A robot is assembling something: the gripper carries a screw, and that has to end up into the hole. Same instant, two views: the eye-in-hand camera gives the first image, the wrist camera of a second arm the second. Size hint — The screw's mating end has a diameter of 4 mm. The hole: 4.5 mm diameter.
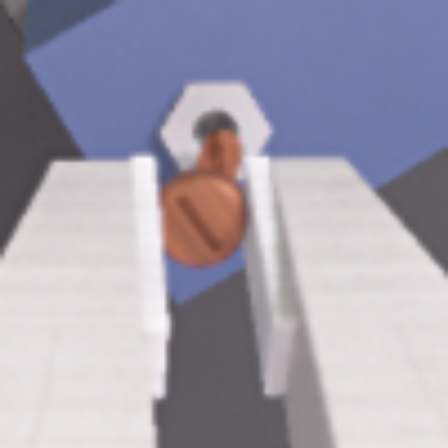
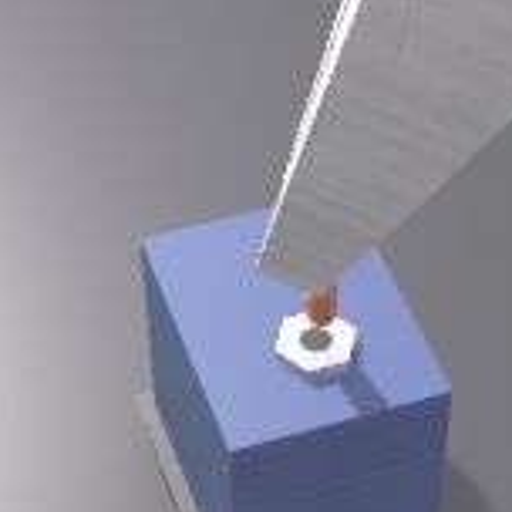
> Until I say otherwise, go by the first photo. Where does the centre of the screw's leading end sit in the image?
(222, 150)
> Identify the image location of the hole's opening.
(216, 132)
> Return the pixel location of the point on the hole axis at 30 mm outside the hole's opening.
(253, 218)
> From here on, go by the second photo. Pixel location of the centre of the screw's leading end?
(321, 314)
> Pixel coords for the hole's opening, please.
(316, 339)
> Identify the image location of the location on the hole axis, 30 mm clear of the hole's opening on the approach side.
(319, 162)
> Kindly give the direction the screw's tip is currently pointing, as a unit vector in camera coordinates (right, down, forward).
[0.03, 0.45, 0.89]
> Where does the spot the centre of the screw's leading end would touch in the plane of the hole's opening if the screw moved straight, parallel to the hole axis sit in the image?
(321, 339)
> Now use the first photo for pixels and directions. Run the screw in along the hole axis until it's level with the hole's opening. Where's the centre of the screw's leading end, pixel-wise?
(218, 138)
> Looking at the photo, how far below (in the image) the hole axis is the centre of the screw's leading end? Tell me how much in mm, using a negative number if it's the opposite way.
0.6
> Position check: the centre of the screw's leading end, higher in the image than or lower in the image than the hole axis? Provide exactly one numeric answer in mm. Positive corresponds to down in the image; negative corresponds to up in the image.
0.6
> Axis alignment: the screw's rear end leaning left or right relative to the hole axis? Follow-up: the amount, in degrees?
10.1° left
